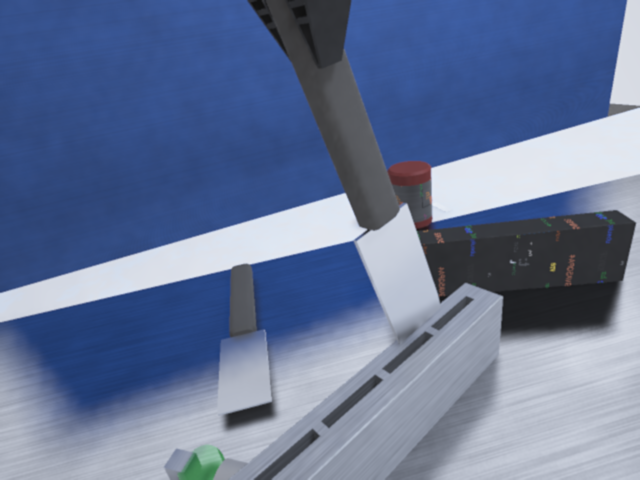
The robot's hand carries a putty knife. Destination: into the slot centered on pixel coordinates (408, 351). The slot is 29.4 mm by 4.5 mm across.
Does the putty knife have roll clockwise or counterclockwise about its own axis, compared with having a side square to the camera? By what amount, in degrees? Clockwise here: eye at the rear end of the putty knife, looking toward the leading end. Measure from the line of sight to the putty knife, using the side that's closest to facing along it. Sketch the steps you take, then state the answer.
Across its leading end, its midline runs from (399, 344) to (440, 306)
Square to the camera, that would run from (391, 334) to (449, 315)
So it's rolled about 33° counterclockwise
So: Counterclockwise, 33°
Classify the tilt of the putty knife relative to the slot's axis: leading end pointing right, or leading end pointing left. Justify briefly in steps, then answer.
Leading end at (420, 325)
50 mm back along its center line: (385, 233)
If it were straight, that would be at (415, 224)
The difference has a component of 30.4 px left
At about 2.61 px/mm, that's 30.4 / 2.61 = 11.6 mm
Its rear end leans asin(11.6 / 50) = 13° that way, so its leading end points right
So: Right
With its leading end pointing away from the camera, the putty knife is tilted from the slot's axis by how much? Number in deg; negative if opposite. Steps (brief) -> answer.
If it were straight, the putty knife would be seen about 50° from end-on
It's seen about 47° from end-on
Its rear end leans 50 - 47 = 3° closer to the camera, so its leading end points farther from the camera
So: +3
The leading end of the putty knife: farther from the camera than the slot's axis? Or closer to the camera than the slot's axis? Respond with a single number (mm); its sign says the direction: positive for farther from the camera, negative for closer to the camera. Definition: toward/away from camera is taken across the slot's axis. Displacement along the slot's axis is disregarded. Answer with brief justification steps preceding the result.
Leading end at (420, 325), slot at (408, 351)
Gap along the axis ≈ 3.1 mm
Pushed straight in, it lands at (420, 330)
Its miss has a component of 21.0 px farther from the camera
Scale that way ≈ 1.58 px/mm
Offset = 21.0 / 1.58 = 13.3 mm
So: +13.3
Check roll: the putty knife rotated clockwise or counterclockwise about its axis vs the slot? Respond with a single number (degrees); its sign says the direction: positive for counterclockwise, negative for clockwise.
-7
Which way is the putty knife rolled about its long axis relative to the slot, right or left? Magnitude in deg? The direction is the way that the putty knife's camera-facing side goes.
Left, 7°
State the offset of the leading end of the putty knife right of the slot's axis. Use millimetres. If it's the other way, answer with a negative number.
+5.6
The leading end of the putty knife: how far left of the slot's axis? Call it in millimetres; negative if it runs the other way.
-5.6
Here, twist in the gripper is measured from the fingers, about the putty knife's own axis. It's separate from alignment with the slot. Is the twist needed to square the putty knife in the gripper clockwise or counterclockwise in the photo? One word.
clockwise
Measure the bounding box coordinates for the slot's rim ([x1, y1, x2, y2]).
[381, 331, 433, 374]
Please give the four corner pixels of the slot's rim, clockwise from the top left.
(381, 368), (425, 331), (433, 335), (390, 374)
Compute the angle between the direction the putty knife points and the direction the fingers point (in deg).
8°
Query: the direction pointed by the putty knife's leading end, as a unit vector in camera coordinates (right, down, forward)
[0.38, 0.81, 0.44]
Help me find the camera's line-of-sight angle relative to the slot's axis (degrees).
47°
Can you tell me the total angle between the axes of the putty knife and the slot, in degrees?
14°
